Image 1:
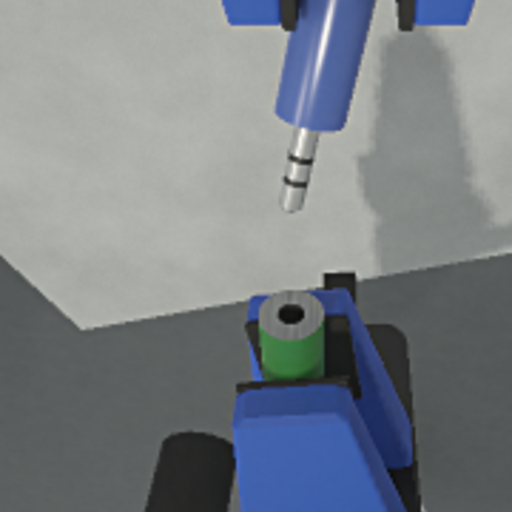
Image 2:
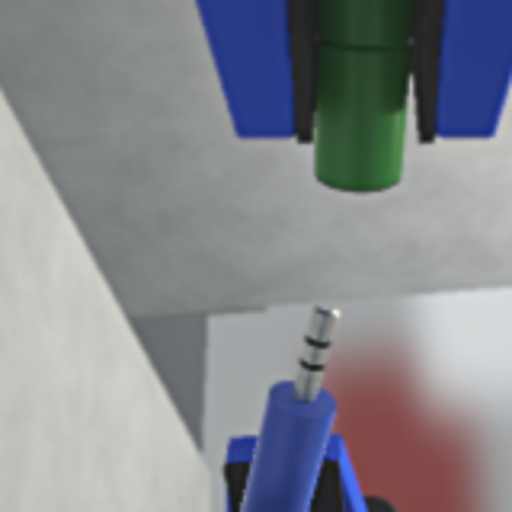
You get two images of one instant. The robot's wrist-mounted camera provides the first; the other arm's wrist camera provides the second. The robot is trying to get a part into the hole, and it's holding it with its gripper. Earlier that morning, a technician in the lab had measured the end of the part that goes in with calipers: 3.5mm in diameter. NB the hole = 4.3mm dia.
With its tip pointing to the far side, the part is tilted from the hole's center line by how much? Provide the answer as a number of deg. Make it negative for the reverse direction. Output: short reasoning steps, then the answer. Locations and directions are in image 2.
Tip at (326, 306)
30 mm back along its center line: (279, 491)
If it were straight, that would be at (323, 467)
The difference has a component of 31.4 px to the near side
At about 5.11 px/mm, that's 31.4 / 5.11 = 6.1 mm
Its back end leans asin(6.1 / 30) = 12° that way, so its tip points to the far side
Final answer: 12
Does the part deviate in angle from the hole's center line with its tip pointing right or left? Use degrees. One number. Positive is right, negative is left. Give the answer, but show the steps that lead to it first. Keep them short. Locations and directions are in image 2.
Tip at (326, 306)
30 mm back along its center line: (279, 491)
If it were straight, that would be at (323, 467)
The difference has a component of 41.7 px left
At about 6.72 px/mm, that's 41.7 / 6.72 = 6.2 mm
Its back end leans asin(6.2 / 30) = 12° that way, so its tip points right
Final answer: 12
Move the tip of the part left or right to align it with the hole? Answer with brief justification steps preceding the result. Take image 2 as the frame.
Tip at (326, 306), hole at (358, 173)
Gap along the axis ≈ 18.7 mm
Pushed straight in, it lands at (329, 172)
Its miss has a component of 28.8 px left
Scale that way ≈ 8.73 px/mm
Offset = 28.8 / 8.73 = 3.3 mm
Final answer: right
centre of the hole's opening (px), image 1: (291, 314)
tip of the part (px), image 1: (289, 208)
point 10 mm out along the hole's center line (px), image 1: (289, 268)
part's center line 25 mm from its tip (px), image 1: (328, 34)
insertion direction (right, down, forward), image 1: [-0.02, 0.77, 0.63]
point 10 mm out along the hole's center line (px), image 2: (354, 248)
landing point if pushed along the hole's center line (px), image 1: (293, 298)
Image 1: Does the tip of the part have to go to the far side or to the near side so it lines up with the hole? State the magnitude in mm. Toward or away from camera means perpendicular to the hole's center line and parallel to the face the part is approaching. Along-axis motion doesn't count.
near side, 3.3 mm
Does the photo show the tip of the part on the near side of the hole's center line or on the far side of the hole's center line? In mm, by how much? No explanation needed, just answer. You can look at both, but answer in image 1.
far side, 3.3 mm
